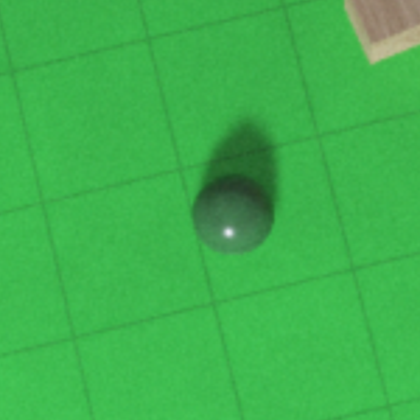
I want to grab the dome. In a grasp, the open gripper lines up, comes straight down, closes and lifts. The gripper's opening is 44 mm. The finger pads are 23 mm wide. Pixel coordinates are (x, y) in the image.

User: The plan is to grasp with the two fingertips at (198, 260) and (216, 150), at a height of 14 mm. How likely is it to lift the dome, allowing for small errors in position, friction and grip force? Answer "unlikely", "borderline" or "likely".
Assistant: unlikely
